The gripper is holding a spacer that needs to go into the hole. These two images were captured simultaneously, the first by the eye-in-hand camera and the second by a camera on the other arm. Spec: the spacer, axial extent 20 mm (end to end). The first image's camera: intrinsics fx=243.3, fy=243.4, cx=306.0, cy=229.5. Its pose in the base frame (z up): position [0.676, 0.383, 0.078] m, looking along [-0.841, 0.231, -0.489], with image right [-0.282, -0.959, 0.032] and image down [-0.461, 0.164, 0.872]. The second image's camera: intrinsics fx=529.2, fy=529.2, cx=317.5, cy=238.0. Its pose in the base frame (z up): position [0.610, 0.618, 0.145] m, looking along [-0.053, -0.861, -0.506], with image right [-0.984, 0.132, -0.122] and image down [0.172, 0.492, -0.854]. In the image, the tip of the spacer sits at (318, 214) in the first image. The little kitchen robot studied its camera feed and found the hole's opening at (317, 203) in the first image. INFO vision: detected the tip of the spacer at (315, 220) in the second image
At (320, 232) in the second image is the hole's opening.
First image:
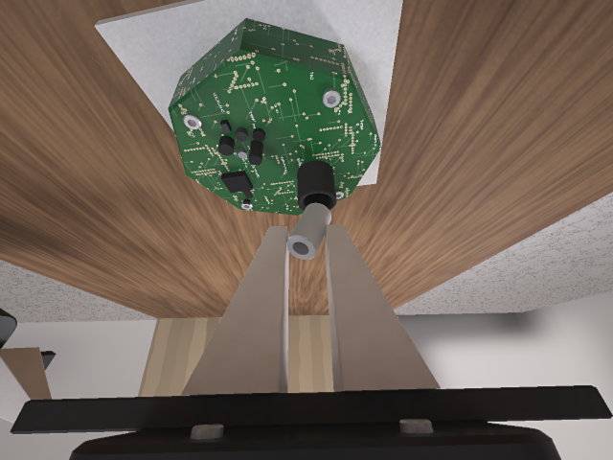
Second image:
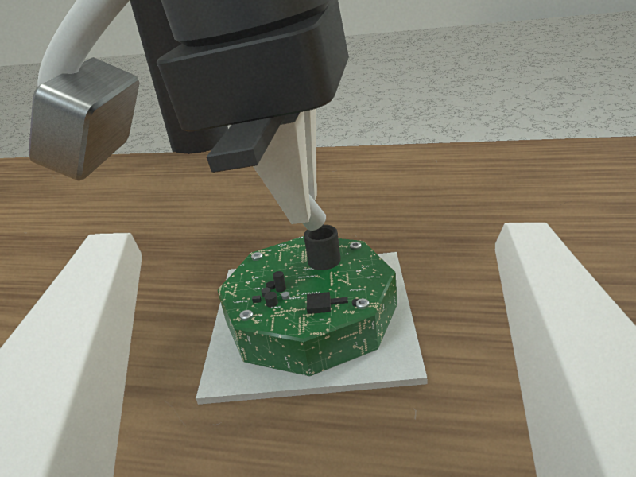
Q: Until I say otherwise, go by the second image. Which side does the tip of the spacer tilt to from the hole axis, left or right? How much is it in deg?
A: Right, 23 degrees
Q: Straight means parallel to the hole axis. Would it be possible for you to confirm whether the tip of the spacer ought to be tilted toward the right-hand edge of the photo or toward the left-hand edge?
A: It ought to be tilted toward the left-hand edge.
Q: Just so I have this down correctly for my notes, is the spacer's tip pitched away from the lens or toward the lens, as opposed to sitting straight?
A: Away
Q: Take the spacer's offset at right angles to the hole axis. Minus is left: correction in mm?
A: 1.5 mm
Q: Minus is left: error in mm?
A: -1.5 mm
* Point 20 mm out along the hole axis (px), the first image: (320, 247)
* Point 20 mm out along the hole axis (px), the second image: (315, 194)
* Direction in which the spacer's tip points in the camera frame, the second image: [0.48, 0.55, 0.68]
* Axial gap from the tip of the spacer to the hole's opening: 6.4 mm
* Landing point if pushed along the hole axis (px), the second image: (317, 232)
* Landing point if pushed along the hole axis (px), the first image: (317, 201)
